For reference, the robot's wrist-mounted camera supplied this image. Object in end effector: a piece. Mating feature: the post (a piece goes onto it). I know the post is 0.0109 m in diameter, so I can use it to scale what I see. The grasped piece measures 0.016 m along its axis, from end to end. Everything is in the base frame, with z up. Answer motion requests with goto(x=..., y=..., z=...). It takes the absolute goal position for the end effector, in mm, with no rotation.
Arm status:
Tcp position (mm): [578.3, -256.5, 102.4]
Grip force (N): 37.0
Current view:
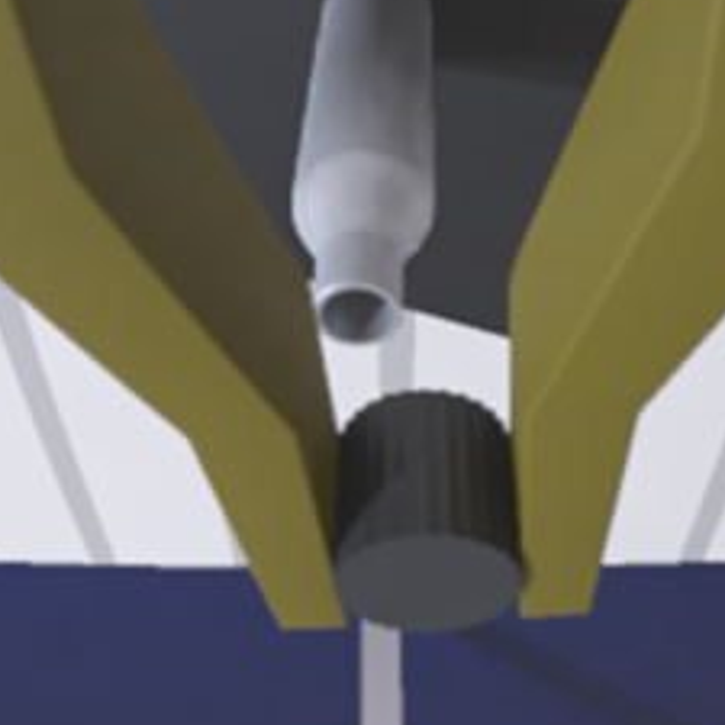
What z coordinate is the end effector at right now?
102.4
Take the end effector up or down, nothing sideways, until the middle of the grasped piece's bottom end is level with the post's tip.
goto(x=578.3, y=-256.5, z=76.0)
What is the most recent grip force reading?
37.0 N
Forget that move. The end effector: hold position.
goto(x=578.3, y=-256.5, z=102.4)
